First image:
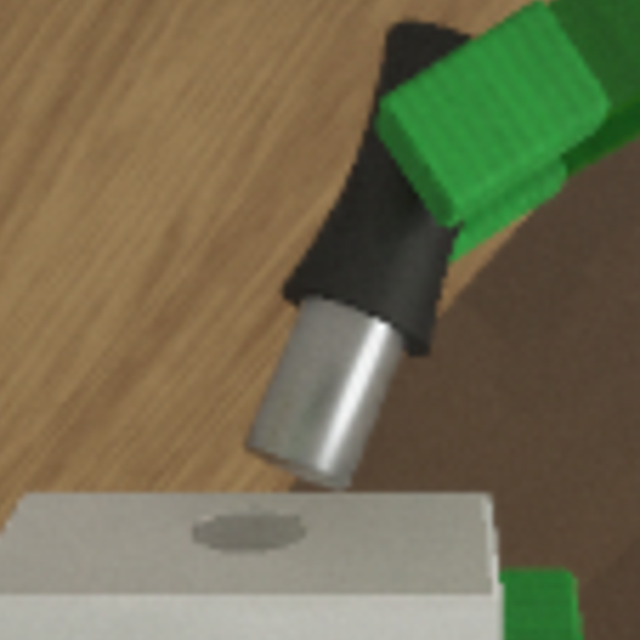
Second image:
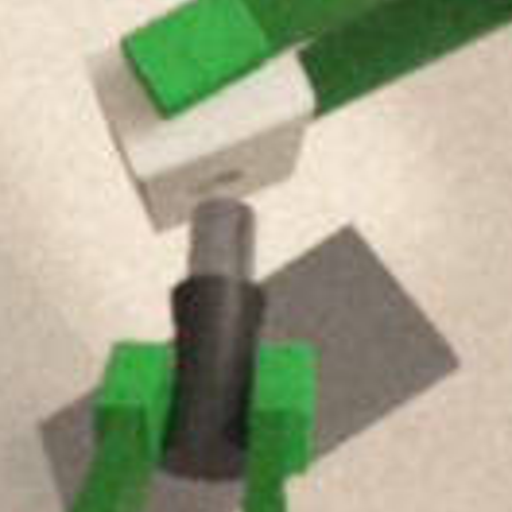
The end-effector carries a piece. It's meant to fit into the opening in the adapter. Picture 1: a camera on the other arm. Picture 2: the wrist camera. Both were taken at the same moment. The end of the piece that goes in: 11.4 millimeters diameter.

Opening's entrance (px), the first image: [249, 529]
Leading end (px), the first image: [294, 469]
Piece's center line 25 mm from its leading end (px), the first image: [388, 240]
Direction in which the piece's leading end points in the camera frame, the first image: [-0.38, 0.93, -0.04]
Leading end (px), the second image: [224, 215]
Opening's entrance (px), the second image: [212, 185]
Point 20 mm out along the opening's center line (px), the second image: [260, 292]
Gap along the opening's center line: 6.3 mm
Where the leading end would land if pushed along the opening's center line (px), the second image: [209, 180]
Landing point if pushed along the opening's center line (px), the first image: [296, 527]

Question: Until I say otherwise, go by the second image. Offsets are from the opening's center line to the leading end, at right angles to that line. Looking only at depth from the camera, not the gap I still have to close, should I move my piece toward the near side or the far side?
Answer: Toward the far side.

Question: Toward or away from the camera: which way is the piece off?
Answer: Toward the camera

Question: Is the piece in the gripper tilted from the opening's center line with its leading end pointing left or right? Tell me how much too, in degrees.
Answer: Right, 23.6°

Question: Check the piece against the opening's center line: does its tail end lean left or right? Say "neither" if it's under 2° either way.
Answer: Left

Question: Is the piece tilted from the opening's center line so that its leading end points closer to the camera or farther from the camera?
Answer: Farther

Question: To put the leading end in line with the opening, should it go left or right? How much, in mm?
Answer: Right, 0.1 mm

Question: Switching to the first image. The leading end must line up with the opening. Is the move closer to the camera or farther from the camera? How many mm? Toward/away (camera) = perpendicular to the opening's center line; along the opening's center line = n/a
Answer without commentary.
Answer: Closer, 0.1 mm

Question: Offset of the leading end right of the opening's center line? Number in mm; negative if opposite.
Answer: 4.8

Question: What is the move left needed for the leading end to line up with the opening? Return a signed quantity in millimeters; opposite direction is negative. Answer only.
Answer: 4.8
